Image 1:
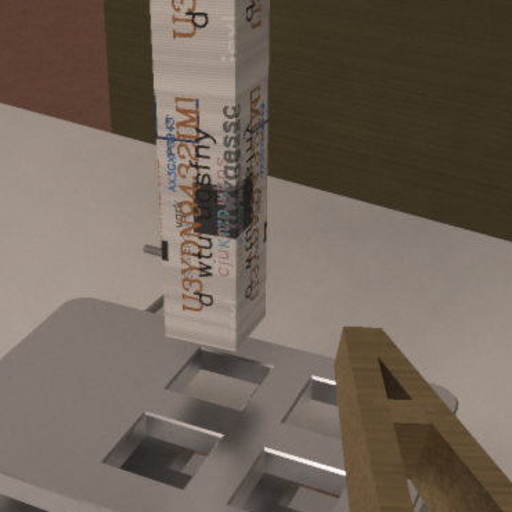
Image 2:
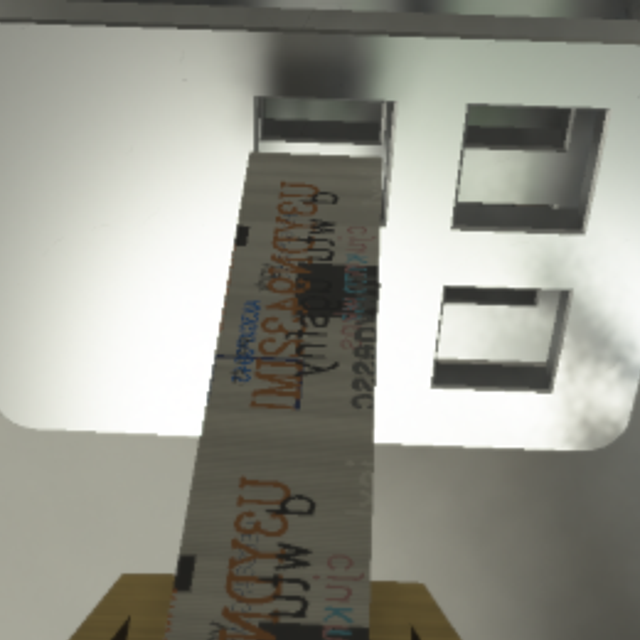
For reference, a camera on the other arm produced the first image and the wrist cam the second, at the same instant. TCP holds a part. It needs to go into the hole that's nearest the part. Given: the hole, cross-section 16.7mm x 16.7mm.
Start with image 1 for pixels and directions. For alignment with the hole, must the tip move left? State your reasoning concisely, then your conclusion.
Tip at (216, 326), hole at (219, 377)
Gap along the axis ≈ 12.5 mm
Pushed straight in, it lands at (216, 375)
Its miss has a component of 3.6 px left
Scale that way ≈ 4.72 px/mm
Offset = 3.6 / 4.72 = 0.8 mm
Answer: No
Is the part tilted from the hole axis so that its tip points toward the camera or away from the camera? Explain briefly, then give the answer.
Tip at (216, 326)
50 mm back along its center line: (212, 85)
If it were straight, that would be at (216, 89)
The difference has a component of 4.5 px away from the camera
At about 1.88 px/mm, that's 4.5 / 1.88 = 2.4 mm
Its tail end leans asin(2.4 / 50) = 3° that way, so its tip points toward the camera
Answer: Toward
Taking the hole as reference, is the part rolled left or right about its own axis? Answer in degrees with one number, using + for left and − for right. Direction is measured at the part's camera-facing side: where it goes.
-1
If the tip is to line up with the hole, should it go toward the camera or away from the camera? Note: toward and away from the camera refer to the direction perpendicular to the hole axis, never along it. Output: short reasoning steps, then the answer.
Image 1: tip at (216, 326), hole at (219, 377)
Image 2: tip at (313, 214), hole at (322, 164)
Let g be the gap along the axis, d the offset away from image 1's camera, and s the offset to the right in image 1
s ≈ -0.8 mm
In image 1 it looks 10.5 mm out along the axis: 0.81 g + 0.58 d = 10.5
In image 2 it looks 5.8 mm out along the axis: 0.48 g - 0.81 d - 0.34 s = 5.8
Solving: g = 12.5 mm, d = 0.6 mm
Answer: Toward
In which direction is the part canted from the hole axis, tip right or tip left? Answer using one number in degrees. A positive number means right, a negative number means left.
1
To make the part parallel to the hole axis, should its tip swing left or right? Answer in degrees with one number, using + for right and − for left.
-1
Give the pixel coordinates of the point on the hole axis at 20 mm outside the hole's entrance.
(220, 296)
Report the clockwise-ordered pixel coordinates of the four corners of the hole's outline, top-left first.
(201, 347), (271, 366), (240, 409), (166, 388)
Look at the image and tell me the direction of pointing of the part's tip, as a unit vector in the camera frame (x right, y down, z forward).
[0.06, 0.86, 0.50]
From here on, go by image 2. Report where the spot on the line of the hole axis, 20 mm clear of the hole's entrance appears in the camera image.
(320, 250)
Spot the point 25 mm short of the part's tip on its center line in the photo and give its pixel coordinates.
(302, 329)
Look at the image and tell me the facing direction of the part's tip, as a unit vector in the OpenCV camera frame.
[0.08, -0.69, 0.72]
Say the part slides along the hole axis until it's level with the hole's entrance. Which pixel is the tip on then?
(315, 162)
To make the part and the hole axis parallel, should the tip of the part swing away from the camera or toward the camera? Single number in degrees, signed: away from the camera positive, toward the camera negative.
-2
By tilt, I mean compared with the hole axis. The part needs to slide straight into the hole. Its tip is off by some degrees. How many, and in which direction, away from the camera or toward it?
2 degrees, away from the camera.
